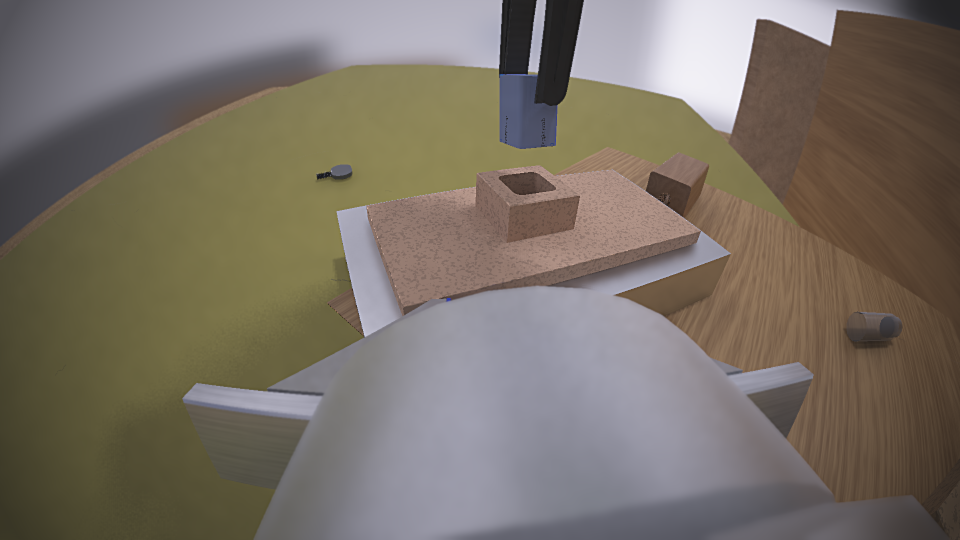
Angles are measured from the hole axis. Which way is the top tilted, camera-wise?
Away from the camera.
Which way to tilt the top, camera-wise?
Toward the camera.
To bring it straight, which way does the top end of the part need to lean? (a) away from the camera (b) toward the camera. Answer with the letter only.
b
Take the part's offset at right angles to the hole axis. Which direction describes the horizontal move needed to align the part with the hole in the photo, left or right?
Right
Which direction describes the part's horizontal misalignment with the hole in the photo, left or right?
Left
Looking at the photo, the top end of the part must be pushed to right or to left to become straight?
right
